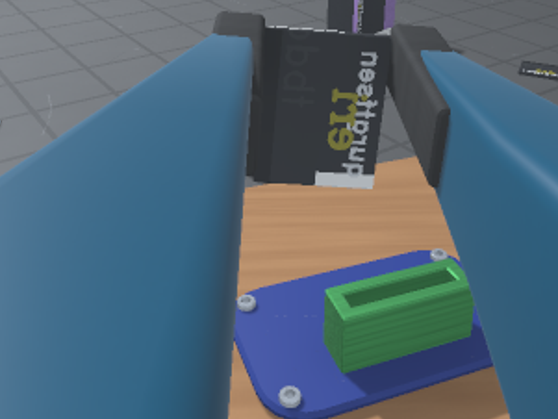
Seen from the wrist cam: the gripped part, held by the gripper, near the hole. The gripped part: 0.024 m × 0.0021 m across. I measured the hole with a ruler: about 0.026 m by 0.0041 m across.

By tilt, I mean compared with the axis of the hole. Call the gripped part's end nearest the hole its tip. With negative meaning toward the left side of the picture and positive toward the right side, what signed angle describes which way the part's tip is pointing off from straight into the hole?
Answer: -4°

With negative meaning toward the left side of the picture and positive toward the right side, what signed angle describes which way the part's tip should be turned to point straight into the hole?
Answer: +4°

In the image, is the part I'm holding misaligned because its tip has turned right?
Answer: No

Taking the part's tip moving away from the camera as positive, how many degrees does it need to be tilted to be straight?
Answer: 2°

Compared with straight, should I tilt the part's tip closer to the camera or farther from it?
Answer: Farther from the camera.

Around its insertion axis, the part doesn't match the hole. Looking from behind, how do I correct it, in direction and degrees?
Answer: Counter-clockwise by 19°

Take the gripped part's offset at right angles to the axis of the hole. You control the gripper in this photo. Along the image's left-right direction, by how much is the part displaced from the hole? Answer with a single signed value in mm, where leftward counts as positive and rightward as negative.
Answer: +19.6 mm

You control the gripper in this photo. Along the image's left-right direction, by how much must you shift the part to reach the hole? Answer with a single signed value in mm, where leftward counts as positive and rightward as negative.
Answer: -19.6 mm

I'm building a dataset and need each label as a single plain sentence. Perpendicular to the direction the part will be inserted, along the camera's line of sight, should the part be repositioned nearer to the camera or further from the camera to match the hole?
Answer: It should be repositioned further from the camera.

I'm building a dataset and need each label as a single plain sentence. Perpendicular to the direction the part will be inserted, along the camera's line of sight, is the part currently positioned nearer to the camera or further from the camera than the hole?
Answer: It is positioned nearer to the camera.

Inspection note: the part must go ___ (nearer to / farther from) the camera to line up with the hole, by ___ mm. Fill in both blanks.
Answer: Farther from, 6.7 mm
